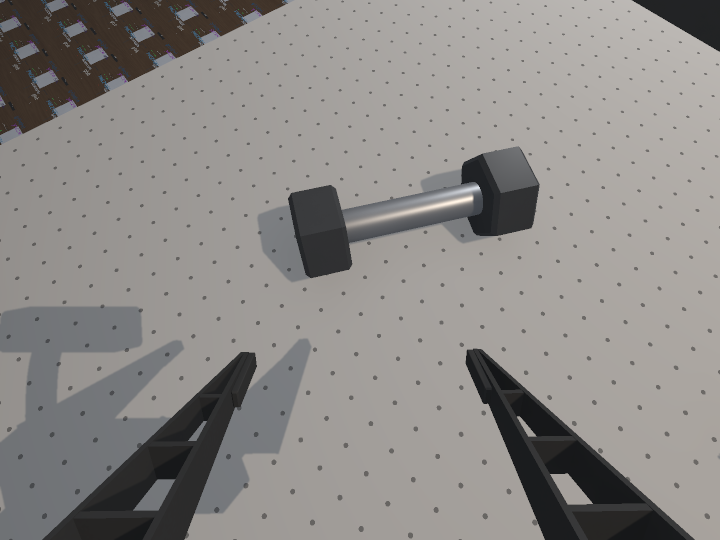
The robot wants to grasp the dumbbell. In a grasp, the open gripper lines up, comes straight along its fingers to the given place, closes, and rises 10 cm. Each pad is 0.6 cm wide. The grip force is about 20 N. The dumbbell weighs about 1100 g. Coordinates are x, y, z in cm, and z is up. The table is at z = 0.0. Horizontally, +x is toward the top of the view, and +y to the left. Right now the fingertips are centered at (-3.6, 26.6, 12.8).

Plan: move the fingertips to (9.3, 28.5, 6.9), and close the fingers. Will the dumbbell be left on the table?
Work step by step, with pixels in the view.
Open fingertips: (270, 171) and (391, 170)
Their height above the table: 6.9 cm
Way in: clear.
Between the pads: nothing. They close 1.4 cm to the side of it.
Answer: Yes.

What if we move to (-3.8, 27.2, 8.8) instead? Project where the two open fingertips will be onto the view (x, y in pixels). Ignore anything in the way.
(265, 380) and (432, 377)

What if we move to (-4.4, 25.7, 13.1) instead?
(278, 380) and (497, 377)

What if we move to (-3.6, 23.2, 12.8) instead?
(348, 358) and (558, 356)

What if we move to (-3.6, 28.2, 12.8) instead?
(212, 359) and (421, 356)
